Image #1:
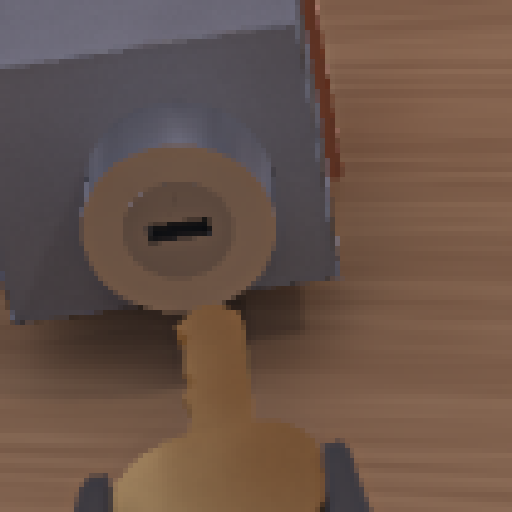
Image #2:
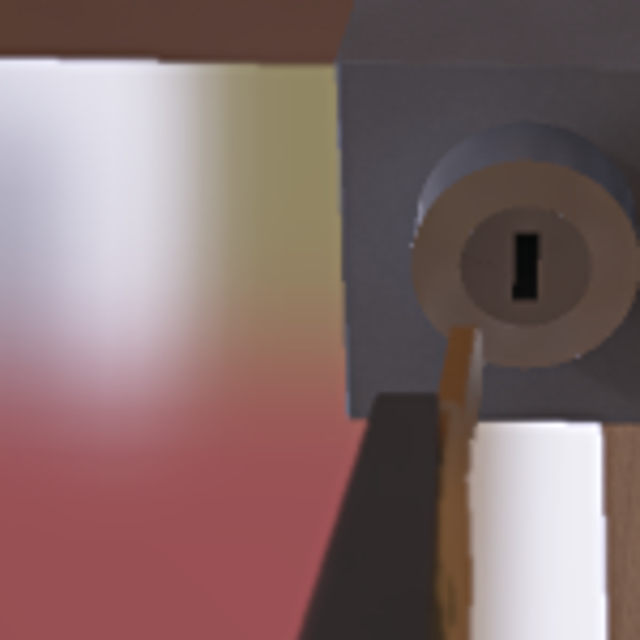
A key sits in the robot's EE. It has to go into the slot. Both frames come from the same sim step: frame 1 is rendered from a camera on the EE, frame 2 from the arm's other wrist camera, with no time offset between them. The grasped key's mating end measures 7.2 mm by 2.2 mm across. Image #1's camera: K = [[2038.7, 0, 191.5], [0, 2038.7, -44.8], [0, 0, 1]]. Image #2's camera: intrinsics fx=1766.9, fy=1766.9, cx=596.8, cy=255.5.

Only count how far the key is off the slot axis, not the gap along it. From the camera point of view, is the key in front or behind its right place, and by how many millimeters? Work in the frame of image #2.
In front, 3.9 mm

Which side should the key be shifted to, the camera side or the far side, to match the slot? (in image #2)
The far side, 3.9 mm.

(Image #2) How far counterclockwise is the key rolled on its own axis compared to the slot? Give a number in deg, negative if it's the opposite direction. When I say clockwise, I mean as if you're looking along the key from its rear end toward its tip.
+4.0

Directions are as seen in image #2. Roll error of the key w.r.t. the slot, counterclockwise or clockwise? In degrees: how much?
counterclockwise, 4.0°
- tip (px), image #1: [208, 314]
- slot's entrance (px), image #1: [178, 230]
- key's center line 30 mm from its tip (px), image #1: [220, 489]
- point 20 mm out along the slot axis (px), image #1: [177, 328]
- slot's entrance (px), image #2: [525, 267]
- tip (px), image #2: [469, 349]
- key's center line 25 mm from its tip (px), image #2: [444, 500]
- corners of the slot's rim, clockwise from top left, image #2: [513, 232], [539, 232], [537, 301], [512, 300]
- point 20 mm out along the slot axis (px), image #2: [523, 362]
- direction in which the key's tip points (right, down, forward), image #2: [0.01, -0.39, 0.92]
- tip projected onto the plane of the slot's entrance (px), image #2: [479, 229]
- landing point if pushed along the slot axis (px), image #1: [206, 191]

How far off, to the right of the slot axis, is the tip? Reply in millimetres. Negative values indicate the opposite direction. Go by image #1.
+3.3
